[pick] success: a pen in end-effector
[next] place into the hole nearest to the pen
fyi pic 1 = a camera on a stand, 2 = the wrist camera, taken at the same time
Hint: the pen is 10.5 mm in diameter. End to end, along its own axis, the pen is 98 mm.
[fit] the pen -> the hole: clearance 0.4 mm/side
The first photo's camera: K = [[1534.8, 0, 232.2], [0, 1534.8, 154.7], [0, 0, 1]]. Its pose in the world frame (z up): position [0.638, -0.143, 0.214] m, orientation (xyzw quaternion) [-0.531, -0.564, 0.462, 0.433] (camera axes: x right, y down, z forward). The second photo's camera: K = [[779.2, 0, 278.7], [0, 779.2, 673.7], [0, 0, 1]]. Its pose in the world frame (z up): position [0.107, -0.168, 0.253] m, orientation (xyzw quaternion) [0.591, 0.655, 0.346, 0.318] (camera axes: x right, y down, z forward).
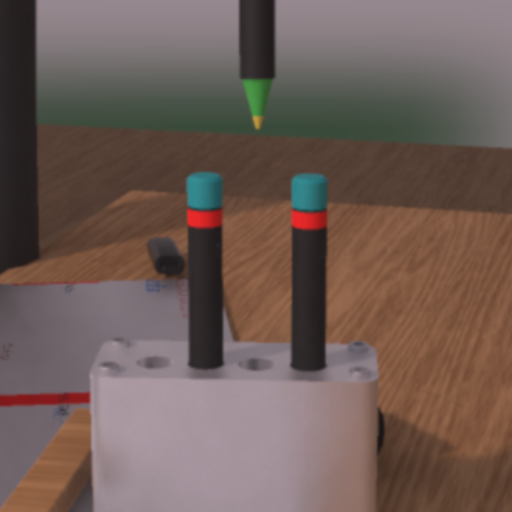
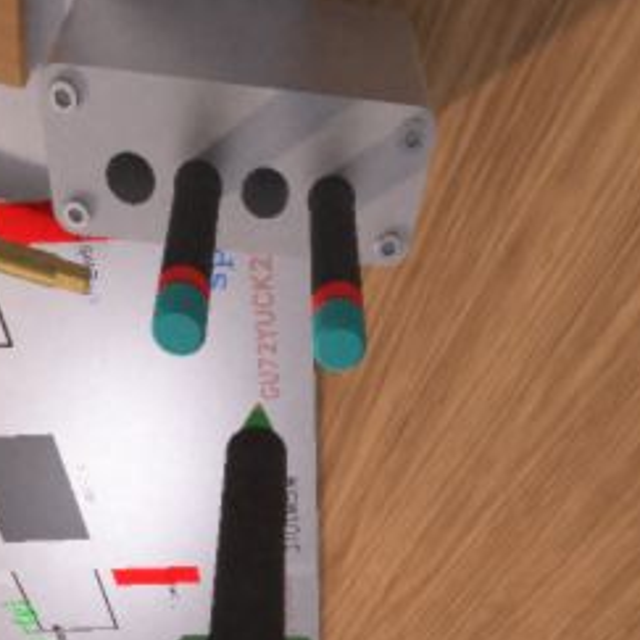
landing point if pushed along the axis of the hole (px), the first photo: (257, 367)
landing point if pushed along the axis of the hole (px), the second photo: (265, 207)
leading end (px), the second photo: (258, 405)
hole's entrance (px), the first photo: (257, 364)
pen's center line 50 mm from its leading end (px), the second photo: (249, 598)
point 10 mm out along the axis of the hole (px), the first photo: (257, 332)
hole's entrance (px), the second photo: (265, 193)
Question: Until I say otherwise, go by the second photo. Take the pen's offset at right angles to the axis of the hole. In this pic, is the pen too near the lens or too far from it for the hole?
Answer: Too far
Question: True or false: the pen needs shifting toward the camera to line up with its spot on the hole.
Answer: True
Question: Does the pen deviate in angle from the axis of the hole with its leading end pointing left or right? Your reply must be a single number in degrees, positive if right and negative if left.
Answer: 0
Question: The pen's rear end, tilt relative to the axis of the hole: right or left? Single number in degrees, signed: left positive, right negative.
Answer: 0
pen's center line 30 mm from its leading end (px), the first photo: (257, 25)
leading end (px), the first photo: (258, 128)
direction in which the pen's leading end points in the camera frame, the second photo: [0.01, -0.77, 0.64]
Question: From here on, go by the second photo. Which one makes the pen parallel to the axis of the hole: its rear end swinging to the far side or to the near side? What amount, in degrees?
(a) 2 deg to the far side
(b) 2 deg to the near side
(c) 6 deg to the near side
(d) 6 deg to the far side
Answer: d
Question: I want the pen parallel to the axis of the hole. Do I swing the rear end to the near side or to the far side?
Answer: far side
